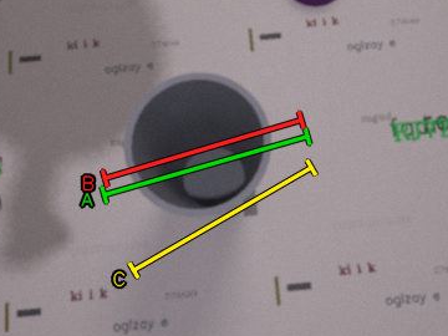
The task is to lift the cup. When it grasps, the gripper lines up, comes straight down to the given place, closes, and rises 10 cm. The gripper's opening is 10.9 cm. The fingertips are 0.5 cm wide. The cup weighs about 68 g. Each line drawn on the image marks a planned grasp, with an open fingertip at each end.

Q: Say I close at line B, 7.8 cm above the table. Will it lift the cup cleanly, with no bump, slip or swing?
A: Yes.
